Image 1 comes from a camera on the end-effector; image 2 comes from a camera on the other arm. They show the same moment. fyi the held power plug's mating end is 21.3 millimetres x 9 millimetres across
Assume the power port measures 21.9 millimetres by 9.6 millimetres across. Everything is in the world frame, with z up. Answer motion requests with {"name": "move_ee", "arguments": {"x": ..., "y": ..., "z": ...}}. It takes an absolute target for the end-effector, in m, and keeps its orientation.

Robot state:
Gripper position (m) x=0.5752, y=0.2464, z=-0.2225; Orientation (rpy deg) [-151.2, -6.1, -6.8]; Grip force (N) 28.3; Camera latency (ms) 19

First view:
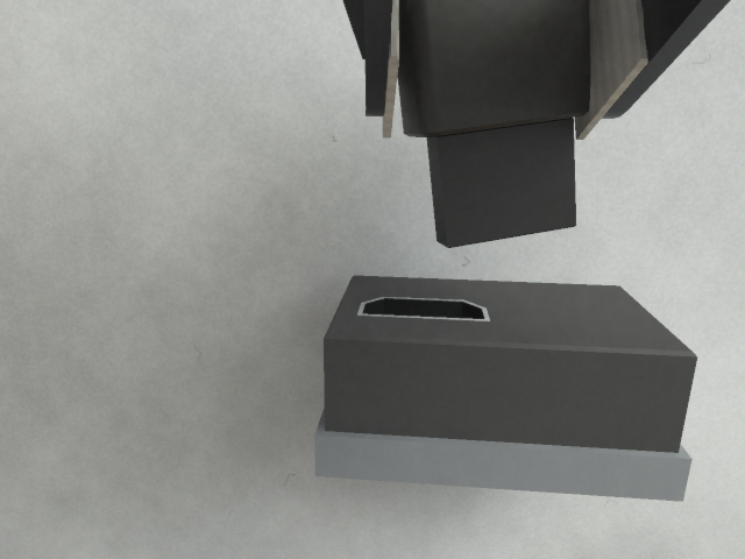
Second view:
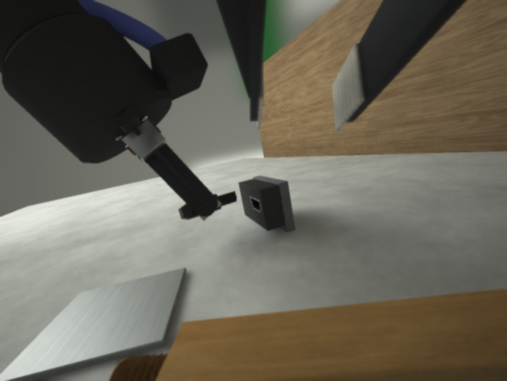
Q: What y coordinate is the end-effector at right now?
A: 0.2464
